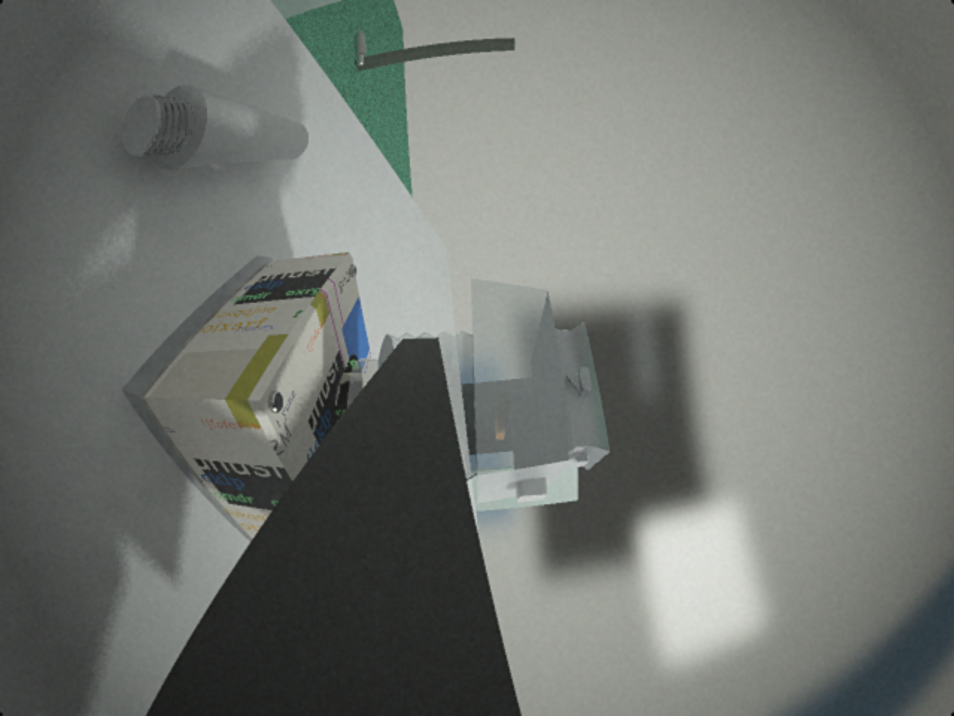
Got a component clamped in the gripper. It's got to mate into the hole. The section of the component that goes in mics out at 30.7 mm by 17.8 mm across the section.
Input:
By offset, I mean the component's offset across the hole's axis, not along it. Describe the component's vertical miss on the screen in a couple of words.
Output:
Too far down
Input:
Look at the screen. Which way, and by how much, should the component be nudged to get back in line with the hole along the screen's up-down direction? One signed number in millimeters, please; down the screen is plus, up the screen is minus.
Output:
-3.2 mm
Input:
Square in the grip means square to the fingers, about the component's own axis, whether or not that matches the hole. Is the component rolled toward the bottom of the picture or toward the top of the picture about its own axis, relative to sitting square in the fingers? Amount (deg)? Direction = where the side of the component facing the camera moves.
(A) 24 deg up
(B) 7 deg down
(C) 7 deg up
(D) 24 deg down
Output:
D
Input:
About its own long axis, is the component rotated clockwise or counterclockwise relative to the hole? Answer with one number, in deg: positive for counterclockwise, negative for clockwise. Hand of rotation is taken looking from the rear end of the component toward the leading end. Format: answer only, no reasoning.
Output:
24
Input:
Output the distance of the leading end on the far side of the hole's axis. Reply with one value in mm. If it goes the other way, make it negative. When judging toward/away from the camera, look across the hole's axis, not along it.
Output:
-7.6
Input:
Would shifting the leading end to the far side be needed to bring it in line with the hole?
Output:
Yes
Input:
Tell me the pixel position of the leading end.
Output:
[356, 403]
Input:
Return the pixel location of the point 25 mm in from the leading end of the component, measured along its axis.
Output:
[431, 402]
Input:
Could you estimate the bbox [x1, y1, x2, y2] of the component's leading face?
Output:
[345, 361, 365, 447]
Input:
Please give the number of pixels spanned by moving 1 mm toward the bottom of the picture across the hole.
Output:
2.9
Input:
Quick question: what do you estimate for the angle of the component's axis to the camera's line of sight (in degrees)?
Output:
72
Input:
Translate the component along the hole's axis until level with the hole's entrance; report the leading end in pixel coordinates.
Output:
[343, 403]
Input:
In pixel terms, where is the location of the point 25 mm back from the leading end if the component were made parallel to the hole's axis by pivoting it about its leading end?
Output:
[431, 402]
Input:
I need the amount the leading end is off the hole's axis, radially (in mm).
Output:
8.2
